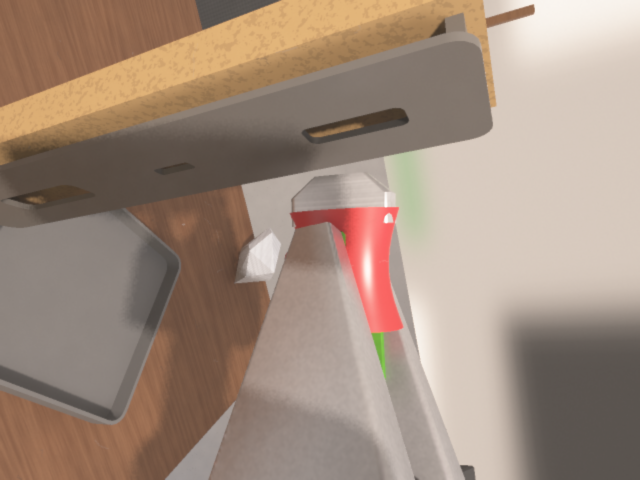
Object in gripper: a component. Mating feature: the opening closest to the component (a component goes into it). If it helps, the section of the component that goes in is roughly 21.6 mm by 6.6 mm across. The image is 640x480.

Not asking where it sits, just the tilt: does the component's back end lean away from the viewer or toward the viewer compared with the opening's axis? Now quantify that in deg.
15° away
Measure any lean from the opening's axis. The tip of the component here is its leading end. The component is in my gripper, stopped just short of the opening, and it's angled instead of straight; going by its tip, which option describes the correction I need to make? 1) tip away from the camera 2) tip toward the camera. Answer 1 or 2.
1
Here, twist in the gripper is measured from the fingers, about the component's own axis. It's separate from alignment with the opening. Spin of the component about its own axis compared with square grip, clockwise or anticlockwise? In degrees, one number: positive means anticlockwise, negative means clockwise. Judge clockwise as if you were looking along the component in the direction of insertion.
-6
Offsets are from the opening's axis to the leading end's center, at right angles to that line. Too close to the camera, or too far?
Too far.
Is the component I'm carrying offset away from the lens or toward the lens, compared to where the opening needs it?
It's offset away from the lens.
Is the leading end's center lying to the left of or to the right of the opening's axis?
Left
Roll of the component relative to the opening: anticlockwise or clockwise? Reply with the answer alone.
Clockwise
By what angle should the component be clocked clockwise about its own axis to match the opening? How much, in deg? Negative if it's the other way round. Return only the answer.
-2
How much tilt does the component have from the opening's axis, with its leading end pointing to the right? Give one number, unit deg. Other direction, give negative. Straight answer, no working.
0
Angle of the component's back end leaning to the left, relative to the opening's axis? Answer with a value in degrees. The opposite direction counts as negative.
0
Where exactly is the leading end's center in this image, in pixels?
(341, 175)
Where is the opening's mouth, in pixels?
(354, 127)
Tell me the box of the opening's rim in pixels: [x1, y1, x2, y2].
[298, 105, 411, 145]
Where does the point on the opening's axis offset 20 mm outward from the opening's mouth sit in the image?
(357, 217)
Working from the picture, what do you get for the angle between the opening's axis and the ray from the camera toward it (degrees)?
61
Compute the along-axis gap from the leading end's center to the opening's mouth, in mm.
10.3
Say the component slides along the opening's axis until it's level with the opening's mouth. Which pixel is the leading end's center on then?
(340, 130)
